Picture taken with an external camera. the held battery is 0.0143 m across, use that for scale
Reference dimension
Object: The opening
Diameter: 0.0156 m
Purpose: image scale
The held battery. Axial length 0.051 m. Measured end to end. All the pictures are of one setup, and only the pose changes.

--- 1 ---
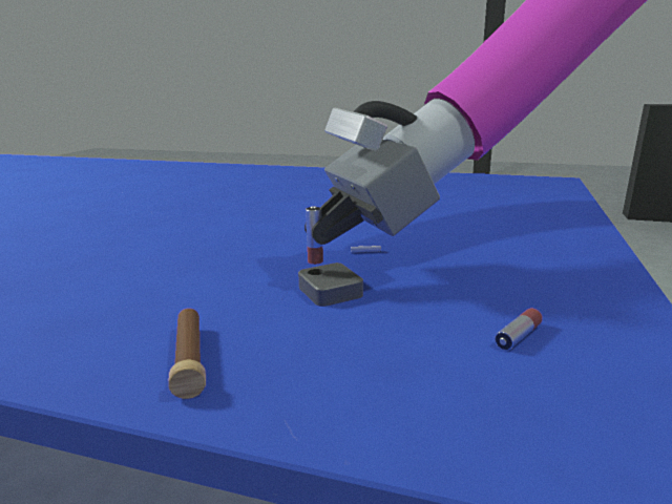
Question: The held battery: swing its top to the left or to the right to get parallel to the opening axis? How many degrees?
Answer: 0 degrees

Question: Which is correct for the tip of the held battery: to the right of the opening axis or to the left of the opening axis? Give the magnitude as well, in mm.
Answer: 0.2 mm right

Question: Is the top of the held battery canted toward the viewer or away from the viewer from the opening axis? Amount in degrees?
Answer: 0 degrees

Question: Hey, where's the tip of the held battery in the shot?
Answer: x=315, y=261

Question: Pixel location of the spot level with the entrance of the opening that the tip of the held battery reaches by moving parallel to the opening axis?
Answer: x=316, y=272

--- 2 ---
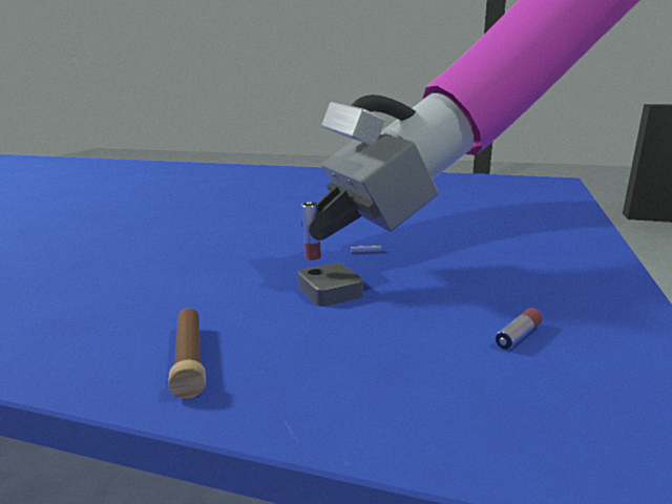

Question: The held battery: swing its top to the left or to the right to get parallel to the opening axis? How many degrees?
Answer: 2 degrees right

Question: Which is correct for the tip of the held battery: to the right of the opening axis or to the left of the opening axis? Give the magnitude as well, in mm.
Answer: 1.7 mm left

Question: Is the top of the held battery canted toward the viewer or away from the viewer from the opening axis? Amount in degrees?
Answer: 1 degree toward

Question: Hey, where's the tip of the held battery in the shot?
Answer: x=313, y=257

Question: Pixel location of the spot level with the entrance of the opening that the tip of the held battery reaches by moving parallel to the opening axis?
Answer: x=314, y=273
